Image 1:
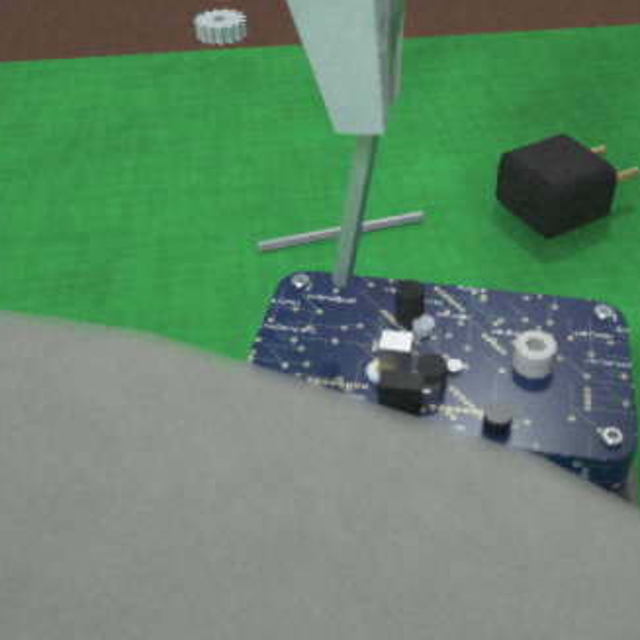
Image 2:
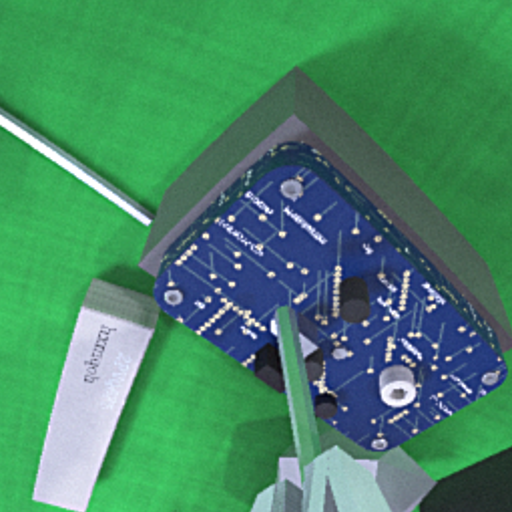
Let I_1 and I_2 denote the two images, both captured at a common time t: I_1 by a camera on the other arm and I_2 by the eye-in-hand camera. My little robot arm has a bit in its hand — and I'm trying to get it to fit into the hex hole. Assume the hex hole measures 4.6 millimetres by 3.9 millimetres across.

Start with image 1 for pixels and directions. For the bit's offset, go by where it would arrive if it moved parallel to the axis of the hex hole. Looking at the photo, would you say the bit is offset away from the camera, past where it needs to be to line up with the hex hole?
Yes
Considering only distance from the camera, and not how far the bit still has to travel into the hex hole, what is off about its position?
It is too far from the camera
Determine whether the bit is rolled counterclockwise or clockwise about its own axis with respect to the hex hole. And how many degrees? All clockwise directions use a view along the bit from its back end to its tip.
Can't tell exactly from this view: probably between 18.0° clockwise and 13.0° counterclockwise. A closer look or another angle would help.
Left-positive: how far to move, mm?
-41.8 mm
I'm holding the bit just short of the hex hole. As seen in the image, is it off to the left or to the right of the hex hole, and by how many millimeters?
To the left, 41.8 mm
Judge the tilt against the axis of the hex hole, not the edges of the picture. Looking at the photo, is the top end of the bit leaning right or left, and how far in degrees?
Right, 10.0°
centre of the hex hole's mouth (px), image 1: [536, 343]
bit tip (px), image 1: [341, 281]
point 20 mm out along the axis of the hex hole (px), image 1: [548, 269]
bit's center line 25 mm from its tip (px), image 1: [359, 183]
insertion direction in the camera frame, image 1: [-0.02, 0.76, 0.65]
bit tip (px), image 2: [284, 311]
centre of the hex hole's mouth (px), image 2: [398, 395]
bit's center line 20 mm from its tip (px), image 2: [297, 388]
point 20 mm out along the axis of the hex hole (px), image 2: [408, 457]
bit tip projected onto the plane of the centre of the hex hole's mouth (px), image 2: [285, 286]
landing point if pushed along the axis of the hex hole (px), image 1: [343, 312]
